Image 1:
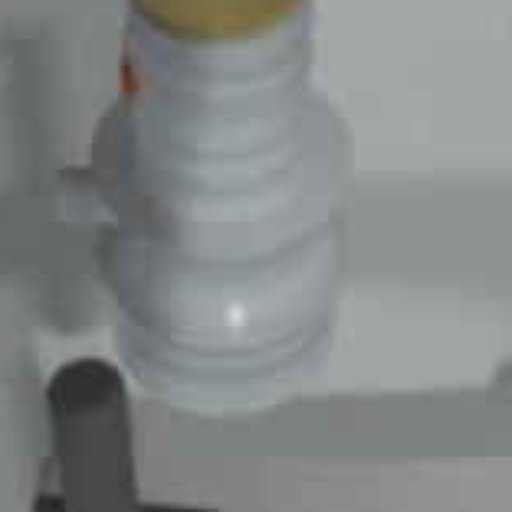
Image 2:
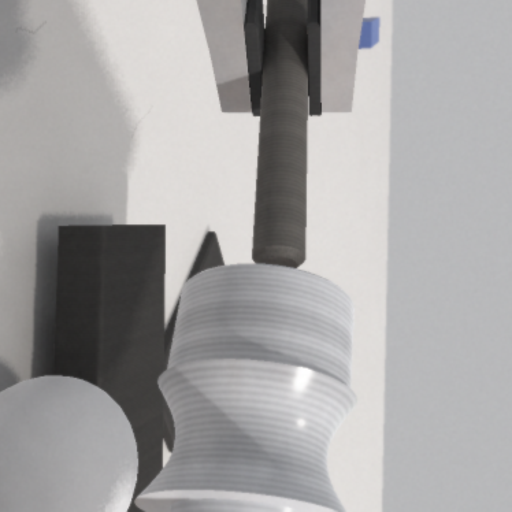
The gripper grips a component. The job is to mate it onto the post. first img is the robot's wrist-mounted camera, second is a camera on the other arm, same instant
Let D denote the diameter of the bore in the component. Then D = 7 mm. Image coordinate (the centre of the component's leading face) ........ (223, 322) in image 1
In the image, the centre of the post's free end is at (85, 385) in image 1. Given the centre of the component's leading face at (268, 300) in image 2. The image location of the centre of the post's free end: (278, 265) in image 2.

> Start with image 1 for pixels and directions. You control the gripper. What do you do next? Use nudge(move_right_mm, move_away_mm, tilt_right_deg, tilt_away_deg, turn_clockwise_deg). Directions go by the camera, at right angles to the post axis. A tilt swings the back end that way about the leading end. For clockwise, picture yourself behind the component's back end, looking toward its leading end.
nudge(-11.2, 1.4, -1, -4, 0)
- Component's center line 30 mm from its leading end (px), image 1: (220, 42)
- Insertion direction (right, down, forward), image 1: [0.02, 0.73, 0.68]
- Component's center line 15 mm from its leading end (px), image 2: (249, 462)
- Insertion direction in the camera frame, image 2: [0.01, -0.80, 0.60]
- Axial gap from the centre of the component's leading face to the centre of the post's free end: 9 mm
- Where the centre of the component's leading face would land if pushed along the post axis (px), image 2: (271, 219)
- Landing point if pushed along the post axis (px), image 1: (226, 386)
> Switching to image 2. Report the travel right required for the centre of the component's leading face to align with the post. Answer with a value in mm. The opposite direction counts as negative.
1
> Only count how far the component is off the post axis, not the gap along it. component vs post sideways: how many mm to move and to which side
1 mm, right
